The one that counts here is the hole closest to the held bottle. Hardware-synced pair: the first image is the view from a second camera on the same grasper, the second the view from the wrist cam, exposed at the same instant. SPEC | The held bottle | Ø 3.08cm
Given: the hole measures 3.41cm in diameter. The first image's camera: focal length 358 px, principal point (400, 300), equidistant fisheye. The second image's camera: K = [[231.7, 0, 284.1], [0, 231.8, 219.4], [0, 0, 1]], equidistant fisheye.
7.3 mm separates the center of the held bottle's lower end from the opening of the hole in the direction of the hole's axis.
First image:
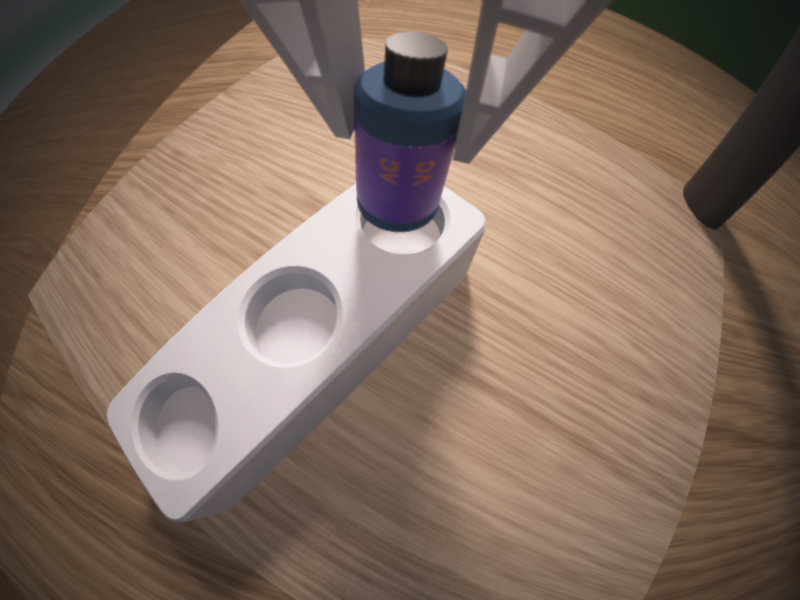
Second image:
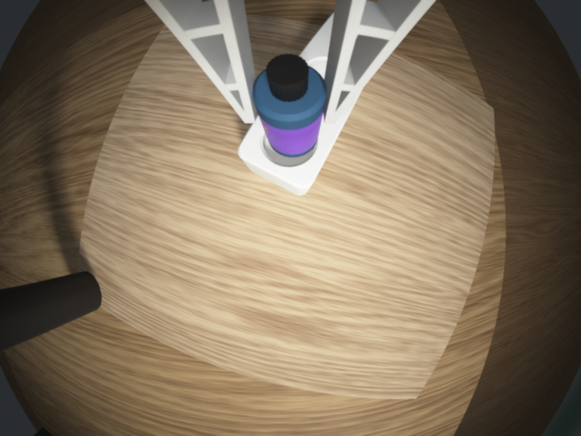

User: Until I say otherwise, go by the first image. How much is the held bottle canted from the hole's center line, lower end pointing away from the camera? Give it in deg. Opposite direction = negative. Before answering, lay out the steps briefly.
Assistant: Lower end at (397, 201)
50 mm back along its center line: (410, 92)
If it were straight, that would be at (404, 88)
The difference has a component of 2.6 px closer to the camera
At about 1.83 px/mm, that's 2.6 / 1.83 = 1.4 mm
Its top leans asin(1.4 / 50) = 2° that way, so its lower end points farther from the camera
Answer: 2
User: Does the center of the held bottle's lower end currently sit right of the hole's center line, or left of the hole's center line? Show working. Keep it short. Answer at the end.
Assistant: Lower end at (397, 201), hole at (403, 214)
Gap along the axis ≈ 7.3 mm
Pushed straight in, it lands at (396, 213)
Its miss has a component of 6.2 px left
Scale that way ≈ 2.54 px/mm
Offset = 6.2 / 2.54 = 2.4 mm
Answer: Left
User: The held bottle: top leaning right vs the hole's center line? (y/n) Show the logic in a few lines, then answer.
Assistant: Lower end at (397, 201)
50 mm back along its center line: (410, 92)
If it were straight, that would be at (404, 88)
The difference has a component of 7.0 px right
At about 3.67 px/mm, that's 7.0 / 3.67 = 1.9 mm
Its top leans asin(1.9 / 50) = 2° that way, so its lower end points left
Answer: Yes
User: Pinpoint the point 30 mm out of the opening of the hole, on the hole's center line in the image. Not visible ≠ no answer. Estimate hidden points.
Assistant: (407, 159)
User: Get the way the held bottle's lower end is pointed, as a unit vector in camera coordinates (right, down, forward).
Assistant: [-0.08, 0.39, 0.92]
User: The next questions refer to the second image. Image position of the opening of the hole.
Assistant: (288, 139)
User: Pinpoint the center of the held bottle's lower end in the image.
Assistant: (292, 134)
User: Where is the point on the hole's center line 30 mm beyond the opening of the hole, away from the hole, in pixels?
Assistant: (288, 119)
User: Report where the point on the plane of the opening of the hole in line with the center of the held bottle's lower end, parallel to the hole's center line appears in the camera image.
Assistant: (292, 138)
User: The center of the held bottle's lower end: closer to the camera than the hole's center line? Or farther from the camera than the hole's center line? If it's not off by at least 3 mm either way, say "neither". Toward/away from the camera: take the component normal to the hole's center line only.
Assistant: neither
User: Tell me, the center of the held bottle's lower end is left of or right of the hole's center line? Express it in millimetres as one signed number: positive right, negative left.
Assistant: 2.5
